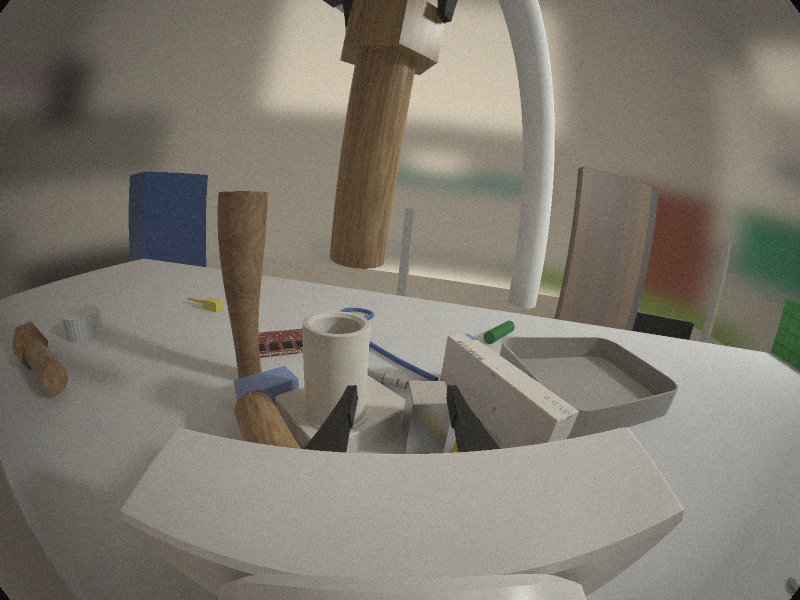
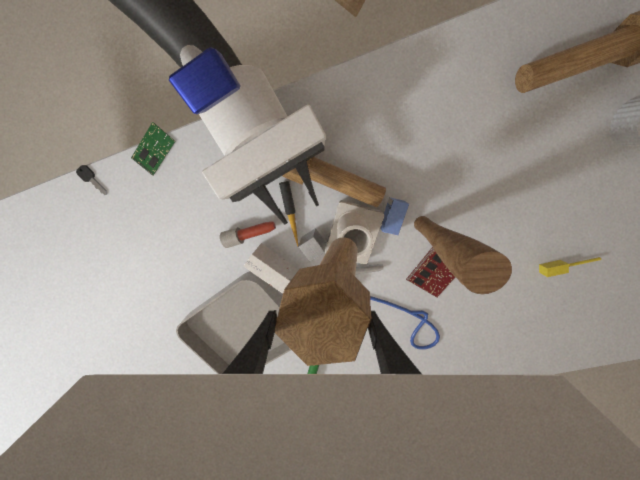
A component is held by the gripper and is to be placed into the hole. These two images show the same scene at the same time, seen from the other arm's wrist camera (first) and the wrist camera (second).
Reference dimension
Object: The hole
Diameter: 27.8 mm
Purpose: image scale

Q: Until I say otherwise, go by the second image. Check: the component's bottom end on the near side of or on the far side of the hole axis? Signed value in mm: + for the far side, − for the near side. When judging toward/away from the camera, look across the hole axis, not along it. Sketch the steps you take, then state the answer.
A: The second image: tip at (343, 251), hole at (355, 242)
The first image: tip at (357, 259), hole at (336, 322)
Let g be the gap along the axis, d the offset away from the second image's camera, and s the offset to the right in the second image
s ≈ -13.5 mm
In the second image it looks 5.5 mm out along the axis: 0.35 g + 0.94 d + 0.07 s = 5.5
In the first image it looks 30.4 mm out along the axis: 0.93 g + 0.32 d + 0.17 s = 30.4
Solving: g = 37.6 mm, d = -7.1 mm
Final answer: -7.1
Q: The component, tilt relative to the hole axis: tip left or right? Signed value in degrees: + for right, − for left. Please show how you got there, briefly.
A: Tip at (343, 251)
50 mm back along its center line: (337, 270)
If it were straight, that would be at (345, 276)
The difference has a component of 7.1 px left
At about 1.38 px/mm, that's 7.1 / 1.38 = 5.1 mm
Its rear end leans asin(5.1 / 50) = 6° that way, so its tip points right
Final answer: 6
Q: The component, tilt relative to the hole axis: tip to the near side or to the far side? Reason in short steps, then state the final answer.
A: Tip at (343, 251)
50 mm back along its center line: (337, 270)
If it were straight, that would be at (345, 276)
The difference has a component of 7.7 px to the near side
At about 1.25 px/mm, that's 7.7 / 1.25 = 6.2 mm
Its rear end leans asin(6.2 / 50) = 7° that way, so its tip points to the far side
Final answer: far side
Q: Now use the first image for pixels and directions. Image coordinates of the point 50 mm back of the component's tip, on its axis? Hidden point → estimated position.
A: (370, 153)
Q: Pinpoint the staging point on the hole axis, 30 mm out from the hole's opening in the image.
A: (338, 268)
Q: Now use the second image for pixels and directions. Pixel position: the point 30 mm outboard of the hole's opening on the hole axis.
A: (358, 252)
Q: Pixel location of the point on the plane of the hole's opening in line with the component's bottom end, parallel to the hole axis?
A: (341, 238)
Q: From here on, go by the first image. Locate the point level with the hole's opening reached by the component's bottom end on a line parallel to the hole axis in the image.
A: (352, 331)
